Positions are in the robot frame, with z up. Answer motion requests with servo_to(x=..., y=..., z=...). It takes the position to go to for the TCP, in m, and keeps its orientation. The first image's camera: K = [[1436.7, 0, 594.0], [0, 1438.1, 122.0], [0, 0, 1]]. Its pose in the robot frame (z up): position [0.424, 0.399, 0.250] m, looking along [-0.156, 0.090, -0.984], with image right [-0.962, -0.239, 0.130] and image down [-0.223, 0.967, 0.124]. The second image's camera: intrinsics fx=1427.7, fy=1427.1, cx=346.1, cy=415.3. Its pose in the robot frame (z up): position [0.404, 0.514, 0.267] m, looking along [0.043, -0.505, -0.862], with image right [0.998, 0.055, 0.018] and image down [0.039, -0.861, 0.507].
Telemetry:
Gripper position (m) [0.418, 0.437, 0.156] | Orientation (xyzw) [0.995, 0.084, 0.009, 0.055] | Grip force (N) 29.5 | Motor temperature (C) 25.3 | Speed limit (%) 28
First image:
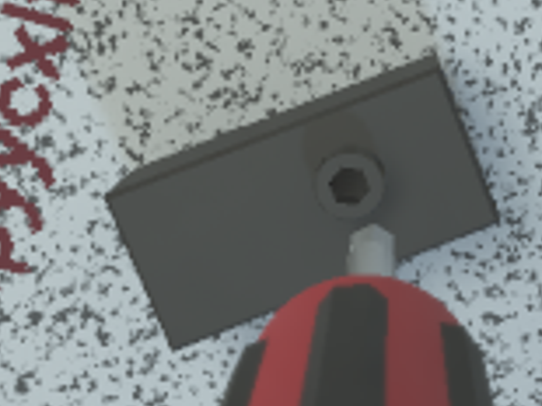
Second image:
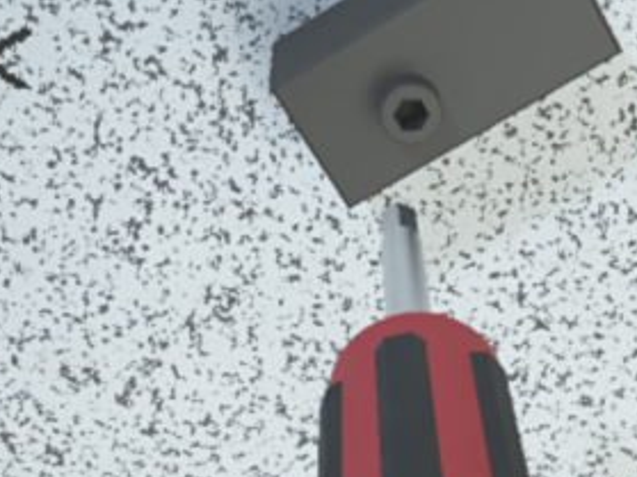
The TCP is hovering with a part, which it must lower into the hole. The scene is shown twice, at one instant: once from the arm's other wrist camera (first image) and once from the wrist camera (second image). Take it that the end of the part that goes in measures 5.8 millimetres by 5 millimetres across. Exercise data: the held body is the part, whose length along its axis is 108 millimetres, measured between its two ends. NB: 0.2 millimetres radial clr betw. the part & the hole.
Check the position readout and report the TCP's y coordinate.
0.437 m
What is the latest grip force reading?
29.5 N
